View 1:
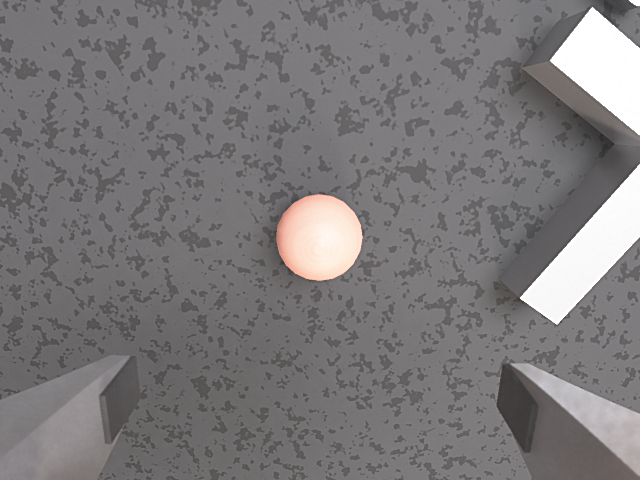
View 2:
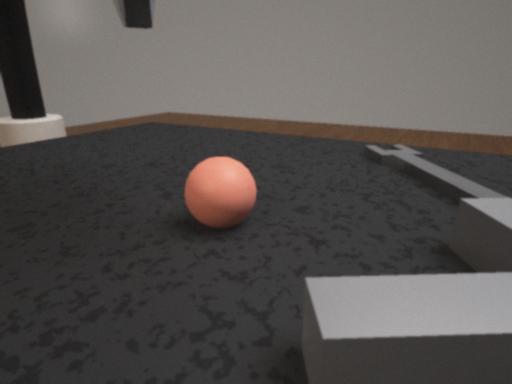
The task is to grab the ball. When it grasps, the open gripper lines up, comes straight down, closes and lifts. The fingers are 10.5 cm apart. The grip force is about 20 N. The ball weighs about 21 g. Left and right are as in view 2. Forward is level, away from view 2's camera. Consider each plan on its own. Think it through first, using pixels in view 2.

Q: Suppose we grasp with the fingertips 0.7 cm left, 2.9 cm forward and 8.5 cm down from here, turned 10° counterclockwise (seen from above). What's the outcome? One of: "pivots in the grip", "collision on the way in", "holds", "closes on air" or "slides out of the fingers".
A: Open fingertips: (147, 161) and (248, 197)
Their height above the table: 2.5 cm
Way in: clear.
The fingers overlap it by 1.6 cm from their tips.
Width at the pads: 3.9 cm
Once gripped, the pads press on it about 10° from head-on.
Weight: about 21 g
Center of mass: (220, 192), 0.2 cm horizontally from the middle of where it's gripped
The pads can hold that.
Answer: holds

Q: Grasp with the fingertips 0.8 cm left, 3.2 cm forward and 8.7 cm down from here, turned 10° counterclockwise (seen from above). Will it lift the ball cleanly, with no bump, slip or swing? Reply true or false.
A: Open fingertips: (148, 162) and (246, 197)
Their height above the table: 2.3 cm
Way in: clear.
The fingers overlap it by 1.8 cm from their tips.
Width at the pads: 3.9 cm
Once gripped, the pads press on it about 10° from head-on.
Weight: about 21 g
Center of mass: (220, 192), 0.1 cm horizontally from the middle of where it's gripped
The pads can hold that.
Answer: true

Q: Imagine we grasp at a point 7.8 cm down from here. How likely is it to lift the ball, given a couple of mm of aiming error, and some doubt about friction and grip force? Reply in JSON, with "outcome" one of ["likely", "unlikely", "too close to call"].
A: Open fingertips: (155, 159) and (246, 211)
Their height above the table: 3.2 cm
Way in: clear.
The fingers overlap it by 0.5 cm from their tips.
They meet a corner or a slope.
That's too steep for friction to hold.
Answer: {"outcome": "unlikely"}
